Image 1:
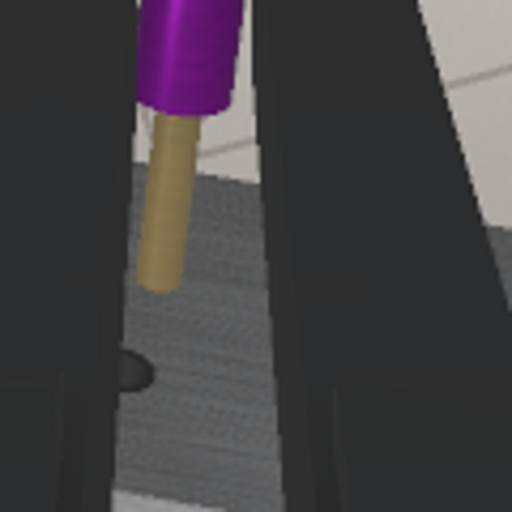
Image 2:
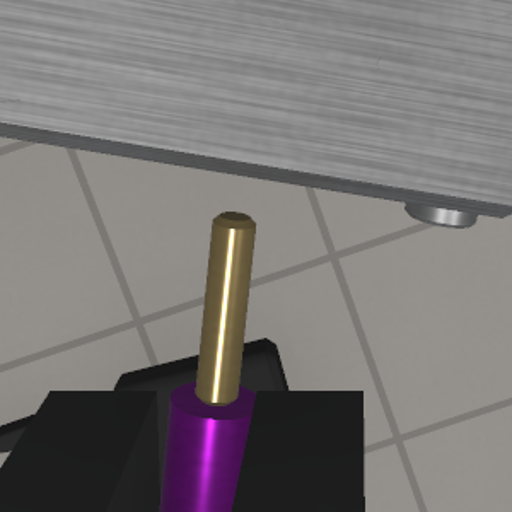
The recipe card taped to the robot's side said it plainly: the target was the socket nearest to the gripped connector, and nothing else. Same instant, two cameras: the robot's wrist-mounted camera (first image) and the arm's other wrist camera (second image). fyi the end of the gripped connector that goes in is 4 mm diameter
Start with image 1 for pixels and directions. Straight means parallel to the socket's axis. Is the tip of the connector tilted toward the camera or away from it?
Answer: toward
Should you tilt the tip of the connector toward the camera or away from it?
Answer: away
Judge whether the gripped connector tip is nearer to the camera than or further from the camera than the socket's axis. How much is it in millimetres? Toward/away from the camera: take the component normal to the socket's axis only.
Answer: 2.0 mm further
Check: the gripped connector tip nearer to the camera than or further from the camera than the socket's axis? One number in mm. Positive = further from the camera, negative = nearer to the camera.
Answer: 2.0
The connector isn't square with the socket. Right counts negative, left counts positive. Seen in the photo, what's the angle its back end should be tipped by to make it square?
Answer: -3°
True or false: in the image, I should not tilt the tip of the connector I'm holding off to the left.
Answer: False
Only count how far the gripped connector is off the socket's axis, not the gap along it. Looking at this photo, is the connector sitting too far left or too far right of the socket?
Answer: It's sitting too far right.
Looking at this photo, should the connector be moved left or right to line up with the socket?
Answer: It should be moved left.
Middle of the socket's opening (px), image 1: (119, 370)
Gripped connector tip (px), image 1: (157, 286)
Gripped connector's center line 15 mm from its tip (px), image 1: (177, 127)
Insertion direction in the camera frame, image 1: [-0.16, 0.93, 0.33]
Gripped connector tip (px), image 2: (235, 216)
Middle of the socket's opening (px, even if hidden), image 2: (269, 141)
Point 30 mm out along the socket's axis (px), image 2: (216, 456)
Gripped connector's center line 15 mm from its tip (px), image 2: (219, 370)
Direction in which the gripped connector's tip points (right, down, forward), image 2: [0.12, -0.96, -0.24]
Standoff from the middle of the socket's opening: 7.7 mm
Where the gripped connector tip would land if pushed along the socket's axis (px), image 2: (248, 133)
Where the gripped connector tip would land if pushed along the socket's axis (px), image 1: (143, 360)
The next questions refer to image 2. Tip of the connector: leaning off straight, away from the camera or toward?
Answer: Toward
